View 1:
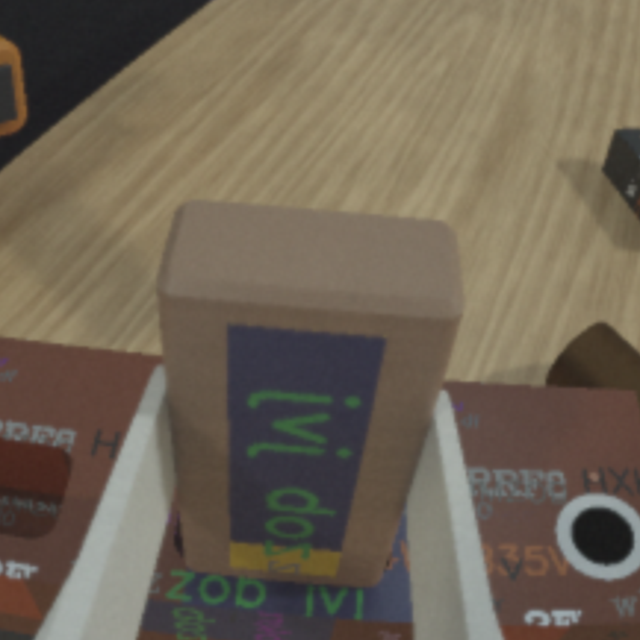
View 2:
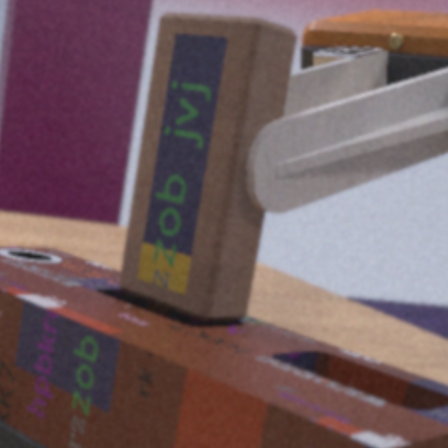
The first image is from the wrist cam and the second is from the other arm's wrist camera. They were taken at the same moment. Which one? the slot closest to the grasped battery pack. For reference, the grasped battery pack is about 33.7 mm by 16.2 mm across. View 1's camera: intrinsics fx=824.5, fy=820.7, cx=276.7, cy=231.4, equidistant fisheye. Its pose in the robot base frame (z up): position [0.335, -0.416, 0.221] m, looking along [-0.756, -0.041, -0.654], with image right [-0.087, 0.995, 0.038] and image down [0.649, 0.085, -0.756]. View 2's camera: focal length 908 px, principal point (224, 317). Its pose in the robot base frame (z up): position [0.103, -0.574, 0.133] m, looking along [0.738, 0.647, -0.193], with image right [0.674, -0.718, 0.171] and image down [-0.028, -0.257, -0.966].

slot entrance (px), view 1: (285, 521)
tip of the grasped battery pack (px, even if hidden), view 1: (285, 543)
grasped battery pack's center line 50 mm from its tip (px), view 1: (303, 365)
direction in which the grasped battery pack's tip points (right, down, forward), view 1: [-0.04, 0.76, 0.65]
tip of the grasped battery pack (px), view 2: (180, 305)
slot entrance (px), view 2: (168, 306)
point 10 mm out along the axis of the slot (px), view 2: (174, 267)
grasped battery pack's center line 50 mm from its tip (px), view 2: (213, 107)
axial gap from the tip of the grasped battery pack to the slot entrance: 0.1 mm
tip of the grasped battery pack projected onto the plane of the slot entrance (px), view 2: (180, 305)
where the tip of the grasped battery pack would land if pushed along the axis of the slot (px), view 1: (285, 544)

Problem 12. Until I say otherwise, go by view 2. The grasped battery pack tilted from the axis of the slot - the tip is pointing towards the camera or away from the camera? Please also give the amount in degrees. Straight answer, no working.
0.0°

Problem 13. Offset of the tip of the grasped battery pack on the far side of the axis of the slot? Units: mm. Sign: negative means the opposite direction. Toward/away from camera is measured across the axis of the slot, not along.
3.7

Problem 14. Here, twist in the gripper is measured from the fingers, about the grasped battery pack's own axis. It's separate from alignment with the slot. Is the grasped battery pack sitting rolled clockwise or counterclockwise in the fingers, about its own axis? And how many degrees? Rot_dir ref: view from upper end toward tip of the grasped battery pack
0.0°

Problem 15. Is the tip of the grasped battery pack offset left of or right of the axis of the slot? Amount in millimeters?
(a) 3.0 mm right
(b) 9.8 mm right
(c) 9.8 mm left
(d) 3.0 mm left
a

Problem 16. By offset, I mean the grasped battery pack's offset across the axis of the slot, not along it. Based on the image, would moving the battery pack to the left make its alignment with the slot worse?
No

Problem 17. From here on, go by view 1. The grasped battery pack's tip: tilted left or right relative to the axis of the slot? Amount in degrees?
0.0°
